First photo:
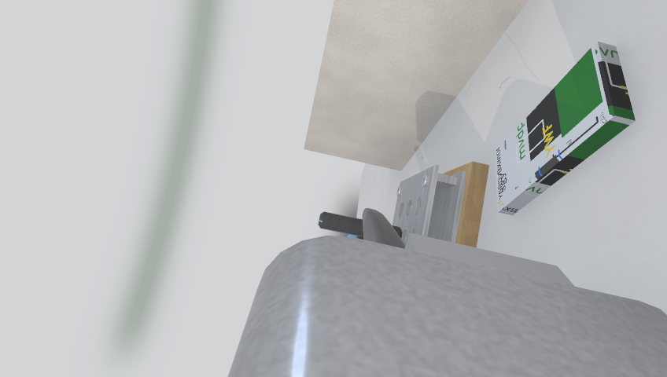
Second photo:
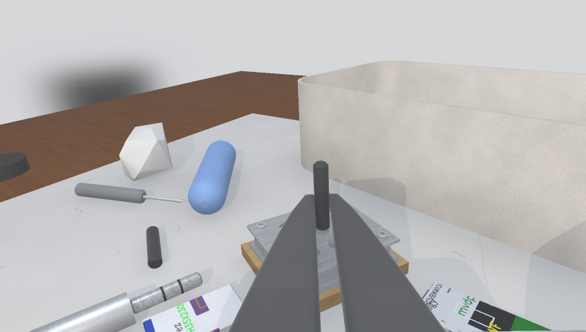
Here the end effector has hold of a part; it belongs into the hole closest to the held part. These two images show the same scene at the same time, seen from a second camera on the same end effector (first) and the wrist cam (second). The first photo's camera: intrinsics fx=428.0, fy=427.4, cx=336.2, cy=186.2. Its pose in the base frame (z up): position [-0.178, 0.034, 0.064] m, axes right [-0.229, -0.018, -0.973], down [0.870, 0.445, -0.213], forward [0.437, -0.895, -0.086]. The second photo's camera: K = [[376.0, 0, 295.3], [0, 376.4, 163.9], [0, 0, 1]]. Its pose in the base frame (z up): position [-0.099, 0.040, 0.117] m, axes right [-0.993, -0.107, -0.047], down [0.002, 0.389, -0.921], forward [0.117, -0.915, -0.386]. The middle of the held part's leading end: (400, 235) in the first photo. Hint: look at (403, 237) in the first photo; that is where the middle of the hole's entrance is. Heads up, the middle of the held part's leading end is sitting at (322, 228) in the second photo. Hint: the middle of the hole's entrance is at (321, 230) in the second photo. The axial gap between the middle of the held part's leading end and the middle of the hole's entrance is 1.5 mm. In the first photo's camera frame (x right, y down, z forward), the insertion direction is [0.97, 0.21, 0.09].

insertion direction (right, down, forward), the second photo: [0.05, 0.92, 0.39]
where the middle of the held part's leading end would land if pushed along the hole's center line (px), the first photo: (404, 236)
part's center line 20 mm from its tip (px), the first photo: (352, 226)
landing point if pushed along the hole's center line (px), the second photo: (322, 230)
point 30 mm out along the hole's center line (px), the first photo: (331, 222)
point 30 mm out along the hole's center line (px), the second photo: (319, 173)
